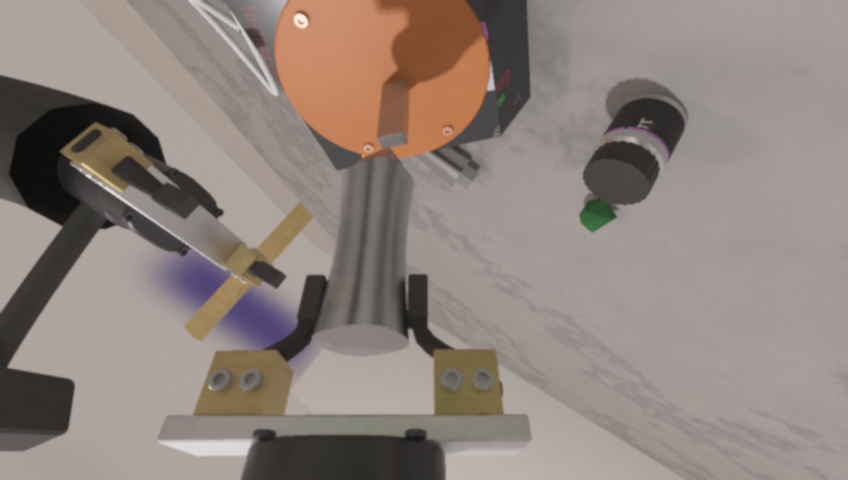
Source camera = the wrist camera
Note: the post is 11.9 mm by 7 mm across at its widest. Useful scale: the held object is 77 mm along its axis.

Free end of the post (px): (392, 142)
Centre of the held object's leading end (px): (380, 162)
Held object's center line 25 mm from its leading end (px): (375, 208)
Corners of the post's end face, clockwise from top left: (380, 141), (400, 136), (404, 144), (383, 148)
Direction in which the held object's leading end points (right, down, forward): [0.01, -0.82, 0.57]
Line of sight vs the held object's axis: 44°
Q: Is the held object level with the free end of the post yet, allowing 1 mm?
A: No
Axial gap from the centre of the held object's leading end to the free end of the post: 10.6 mm
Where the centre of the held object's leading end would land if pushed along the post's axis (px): (381, 145)
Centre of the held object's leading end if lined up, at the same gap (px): (390, 160)
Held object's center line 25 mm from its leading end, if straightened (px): (375, 209)
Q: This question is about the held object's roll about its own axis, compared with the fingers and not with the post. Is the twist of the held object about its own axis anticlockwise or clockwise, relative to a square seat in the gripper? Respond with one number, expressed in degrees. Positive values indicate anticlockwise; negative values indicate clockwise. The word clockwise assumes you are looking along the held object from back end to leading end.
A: 28
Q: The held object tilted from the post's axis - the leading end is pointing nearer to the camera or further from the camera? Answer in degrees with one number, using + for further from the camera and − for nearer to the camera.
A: 1
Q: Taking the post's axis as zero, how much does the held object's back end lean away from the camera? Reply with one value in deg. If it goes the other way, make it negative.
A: -1
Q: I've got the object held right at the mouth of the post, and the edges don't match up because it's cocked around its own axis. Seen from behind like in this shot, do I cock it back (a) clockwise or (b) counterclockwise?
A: a
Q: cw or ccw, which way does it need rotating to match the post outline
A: cw
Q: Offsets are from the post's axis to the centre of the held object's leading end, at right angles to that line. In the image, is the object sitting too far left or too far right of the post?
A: Left
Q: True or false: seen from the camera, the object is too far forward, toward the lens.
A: False
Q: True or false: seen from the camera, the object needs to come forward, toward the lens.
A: True
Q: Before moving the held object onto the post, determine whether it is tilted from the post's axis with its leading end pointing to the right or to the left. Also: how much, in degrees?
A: 0°
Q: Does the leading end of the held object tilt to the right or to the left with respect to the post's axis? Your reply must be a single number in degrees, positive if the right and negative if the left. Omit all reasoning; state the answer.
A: 0
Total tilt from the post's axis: 1°
